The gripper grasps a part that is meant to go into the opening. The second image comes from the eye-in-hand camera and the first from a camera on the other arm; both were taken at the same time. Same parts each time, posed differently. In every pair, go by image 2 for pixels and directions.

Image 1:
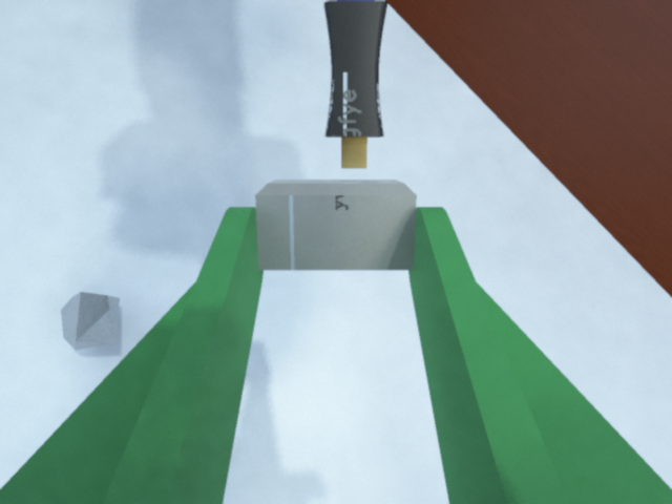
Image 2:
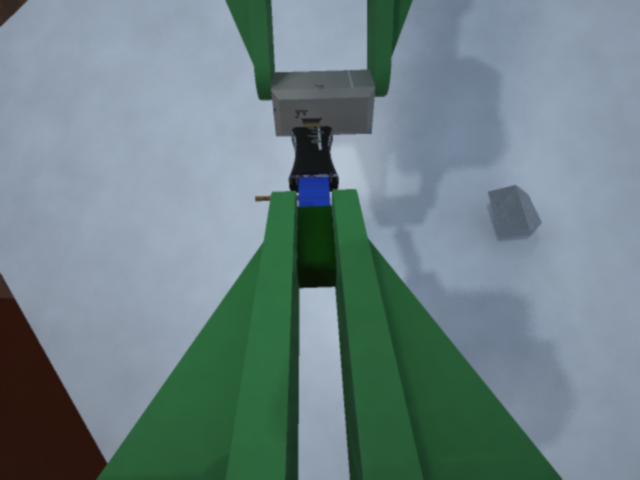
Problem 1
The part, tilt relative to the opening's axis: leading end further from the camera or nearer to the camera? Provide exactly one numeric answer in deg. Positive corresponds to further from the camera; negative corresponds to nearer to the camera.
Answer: 0
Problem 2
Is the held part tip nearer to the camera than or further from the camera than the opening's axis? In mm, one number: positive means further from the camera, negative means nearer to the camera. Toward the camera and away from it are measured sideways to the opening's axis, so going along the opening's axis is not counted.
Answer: 0.0
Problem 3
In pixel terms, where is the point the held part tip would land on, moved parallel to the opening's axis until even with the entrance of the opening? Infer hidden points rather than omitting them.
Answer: (311, 121)
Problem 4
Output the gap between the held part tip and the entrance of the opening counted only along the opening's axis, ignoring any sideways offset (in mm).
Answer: 2.4 mm

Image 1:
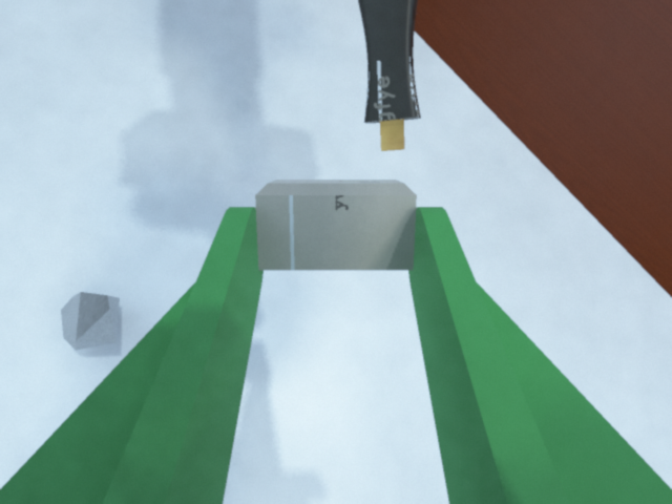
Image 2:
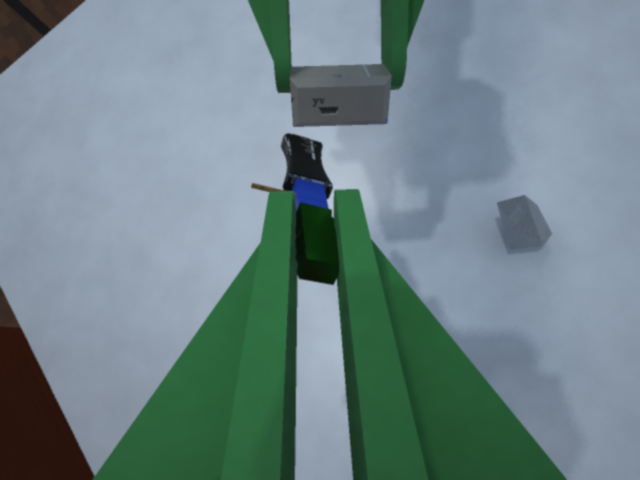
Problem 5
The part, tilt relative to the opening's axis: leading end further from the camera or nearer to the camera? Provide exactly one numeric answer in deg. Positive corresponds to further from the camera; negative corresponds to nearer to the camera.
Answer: 0
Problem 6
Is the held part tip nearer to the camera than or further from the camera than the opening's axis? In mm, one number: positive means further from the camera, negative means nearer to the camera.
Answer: 5.4
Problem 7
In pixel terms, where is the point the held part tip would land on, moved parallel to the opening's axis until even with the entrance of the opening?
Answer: (300, 130)
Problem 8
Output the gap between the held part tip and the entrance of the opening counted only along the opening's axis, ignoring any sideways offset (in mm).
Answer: 5.9 mm

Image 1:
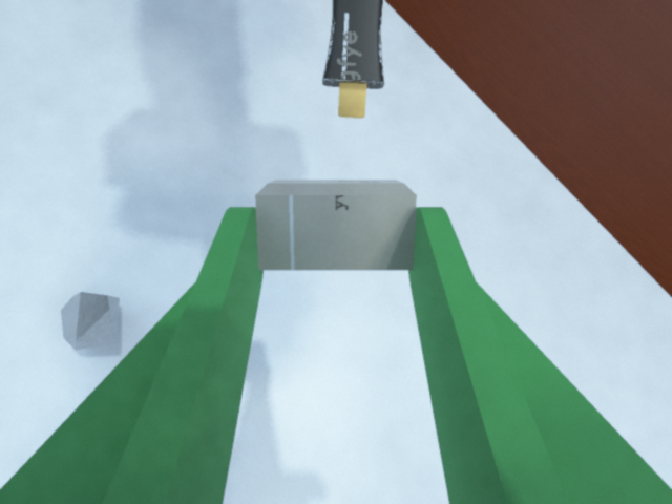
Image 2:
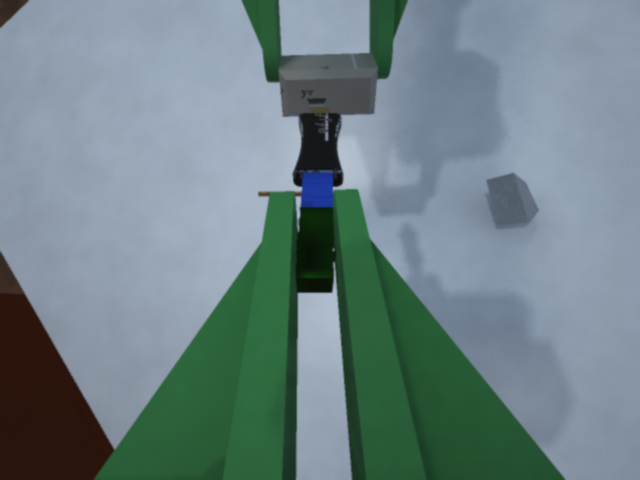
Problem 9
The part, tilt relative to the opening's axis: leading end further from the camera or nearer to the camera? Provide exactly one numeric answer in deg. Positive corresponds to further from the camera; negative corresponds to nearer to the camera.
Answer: -6
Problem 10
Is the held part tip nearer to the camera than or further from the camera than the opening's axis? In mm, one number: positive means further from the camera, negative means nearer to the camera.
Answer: -2.6
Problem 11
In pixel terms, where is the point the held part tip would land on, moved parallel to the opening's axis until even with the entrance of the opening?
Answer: (319, 93)
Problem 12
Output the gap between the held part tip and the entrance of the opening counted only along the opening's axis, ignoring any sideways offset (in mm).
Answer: 11.8 mm
